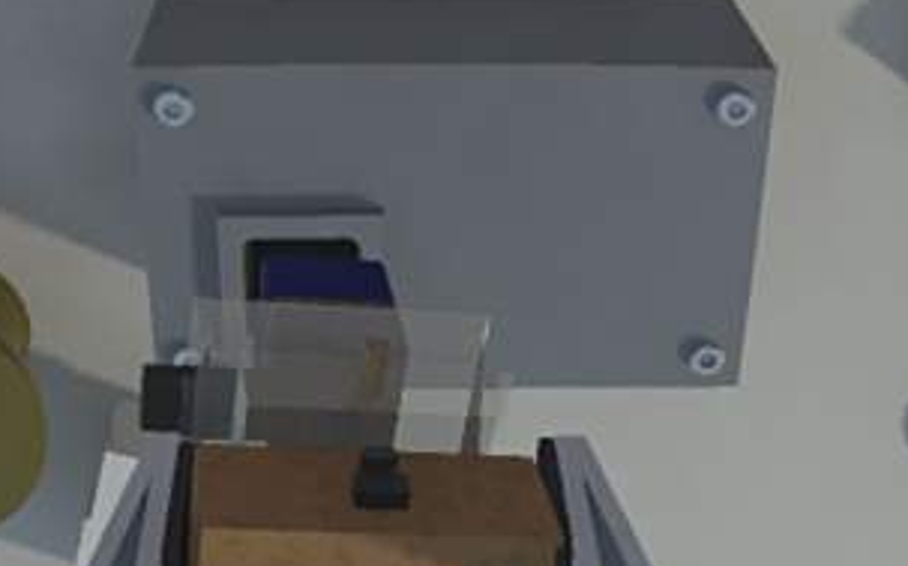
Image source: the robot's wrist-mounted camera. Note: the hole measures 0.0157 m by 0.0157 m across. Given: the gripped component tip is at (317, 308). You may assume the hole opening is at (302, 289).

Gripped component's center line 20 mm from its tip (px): (336, 396)
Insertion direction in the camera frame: [-0.03, -0.55, 0.84]
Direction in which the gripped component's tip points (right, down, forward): [-0.15, -0.53, 0.84]
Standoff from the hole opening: 29.2 mm
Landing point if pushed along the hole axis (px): (322, 200)
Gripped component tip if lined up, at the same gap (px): (295, 405)
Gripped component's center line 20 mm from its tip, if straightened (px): (313, 400)
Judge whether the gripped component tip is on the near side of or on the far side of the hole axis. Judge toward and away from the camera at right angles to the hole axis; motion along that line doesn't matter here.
Near side
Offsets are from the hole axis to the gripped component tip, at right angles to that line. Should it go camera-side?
No.
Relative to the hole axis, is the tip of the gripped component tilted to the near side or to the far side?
Far side
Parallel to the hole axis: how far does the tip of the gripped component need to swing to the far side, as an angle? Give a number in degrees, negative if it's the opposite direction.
-2
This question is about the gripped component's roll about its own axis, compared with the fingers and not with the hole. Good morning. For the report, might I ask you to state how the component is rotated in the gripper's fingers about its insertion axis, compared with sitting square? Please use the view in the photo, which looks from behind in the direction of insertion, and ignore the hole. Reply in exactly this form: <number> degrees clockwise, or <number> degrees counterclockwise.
8 degrees clockwise
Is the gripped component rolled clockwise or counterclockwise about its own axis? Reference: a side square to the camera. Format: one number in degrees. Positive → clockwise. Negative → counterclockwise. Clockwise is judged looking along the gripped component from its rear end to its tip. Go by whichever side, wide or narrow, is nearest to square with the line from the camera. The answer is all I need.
17
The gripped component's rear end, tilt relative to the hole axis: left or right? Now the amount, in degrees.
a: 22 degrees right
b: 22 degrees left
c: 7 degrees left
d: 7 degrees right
d
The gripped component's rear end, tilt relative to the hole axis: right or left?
Right
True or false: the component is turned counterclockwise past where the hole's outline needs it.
False
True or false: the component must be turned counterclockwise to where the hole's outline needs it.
True
